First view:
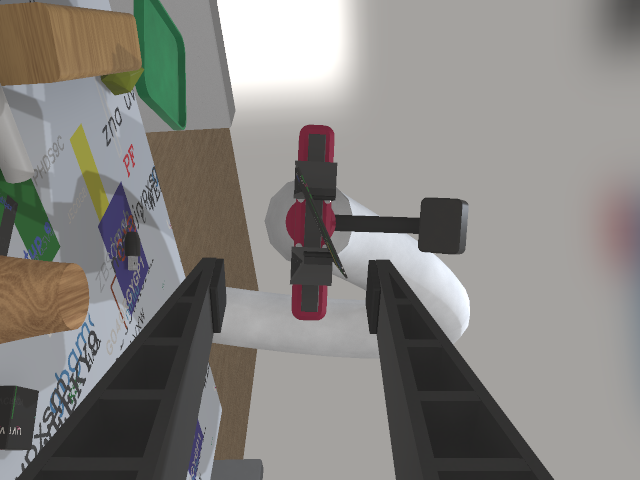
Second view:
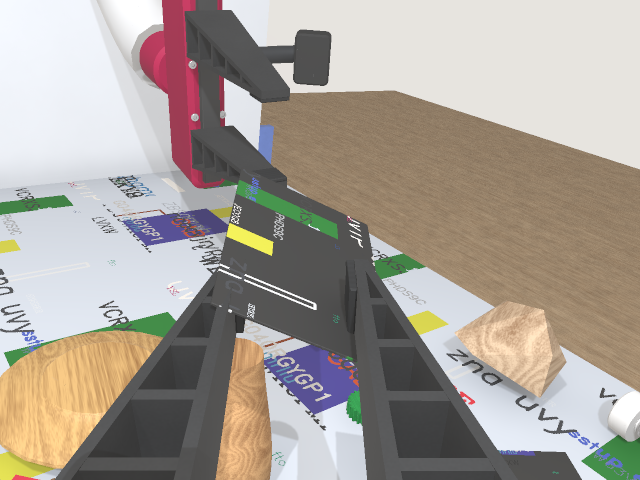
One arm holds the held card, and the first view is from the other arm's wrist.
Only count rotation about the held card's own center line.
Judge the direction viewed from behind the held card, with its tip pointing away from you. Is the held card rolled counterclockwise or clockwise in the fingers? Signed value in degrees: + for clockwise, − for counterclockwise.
+26
